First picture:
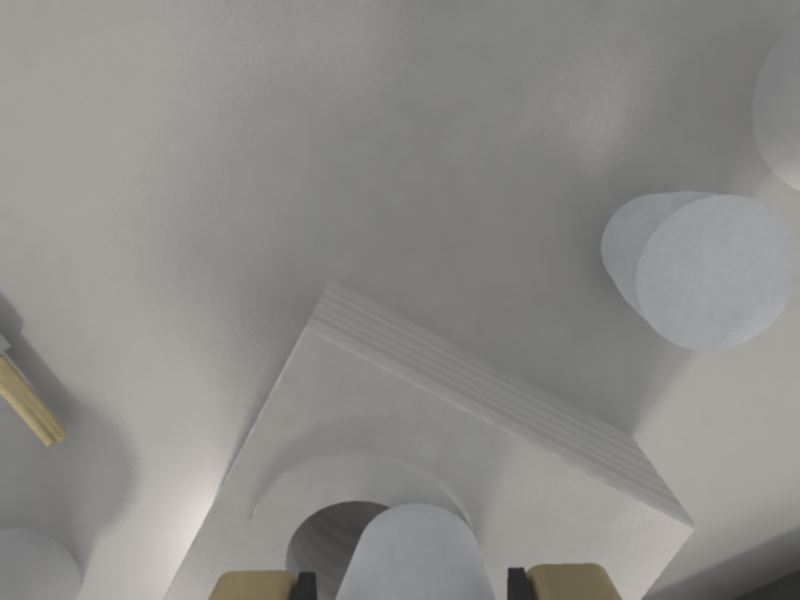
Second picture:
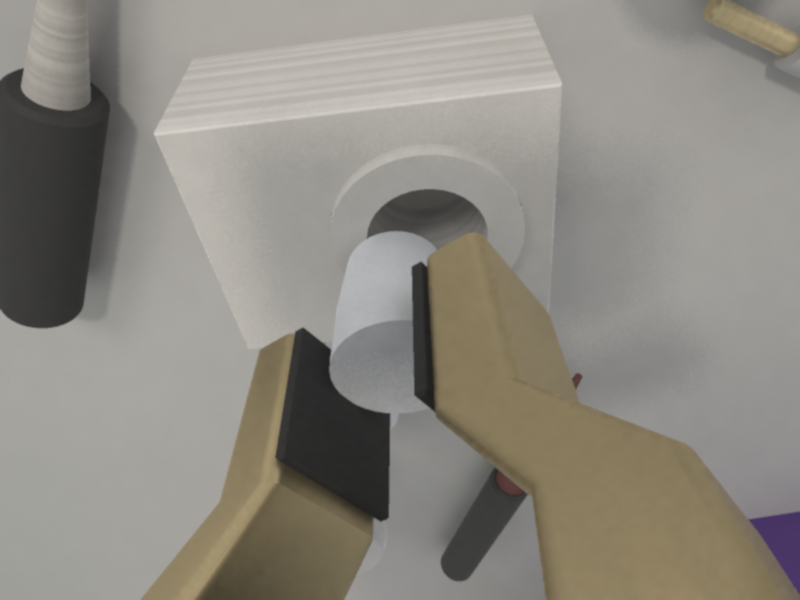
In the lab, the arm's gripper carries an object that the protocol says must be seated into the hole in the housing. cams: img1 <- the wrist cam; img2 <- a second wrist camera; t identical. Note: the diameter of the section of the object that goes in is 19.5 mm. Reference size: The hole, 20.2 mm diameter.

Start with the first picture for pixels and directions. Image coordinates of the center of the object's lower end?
[418, 556]

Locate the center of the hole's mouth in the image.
[359, 566]

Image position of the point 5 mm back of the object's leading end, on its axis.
[417, 582]

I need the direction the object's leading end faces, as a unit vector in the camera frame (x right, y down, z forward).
[0.05, -0.26, 0.96]

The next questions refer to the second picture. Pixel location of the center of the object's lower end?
[395, 269]

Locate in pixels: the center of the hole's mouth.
[427, 239]

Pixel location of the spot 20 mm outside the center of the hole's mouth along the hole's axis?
[433, 327]

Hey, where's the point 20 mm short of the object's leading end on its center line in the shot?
[399, 355]

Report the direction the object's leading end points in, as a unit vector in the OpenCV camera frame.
[-0.04, -0.68, 0.73]

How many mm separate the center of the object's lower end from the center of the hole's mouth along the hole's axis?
0.4 mm

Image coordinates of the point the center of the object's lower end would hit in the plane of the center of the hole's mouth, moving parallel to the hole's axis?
[395, 268]

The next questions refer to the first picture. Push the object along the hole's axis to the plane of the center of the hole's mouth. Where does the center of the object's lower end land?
[418, 554]

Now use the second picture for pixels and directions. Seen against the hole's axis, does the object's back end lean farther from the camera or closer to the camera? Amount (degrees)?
closer, 1°

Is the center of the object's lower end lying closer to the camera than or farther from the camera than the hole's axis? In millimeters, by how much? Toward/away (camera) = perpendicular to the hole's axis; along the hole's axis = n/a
farther, 5.9 mm

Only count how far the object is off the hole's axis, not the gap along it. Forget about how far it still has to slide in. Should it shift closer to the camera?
Yes

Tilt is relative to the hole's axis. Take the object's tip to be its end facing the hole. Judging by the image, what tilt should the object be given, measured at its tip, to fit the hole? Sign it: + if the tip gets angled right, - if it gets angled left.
2°

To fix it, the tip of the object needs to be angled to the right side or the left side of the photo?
It needs to be angled to the right side.

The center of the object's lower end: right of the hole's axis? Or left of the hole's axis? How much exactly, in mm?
left, 5.7 mm
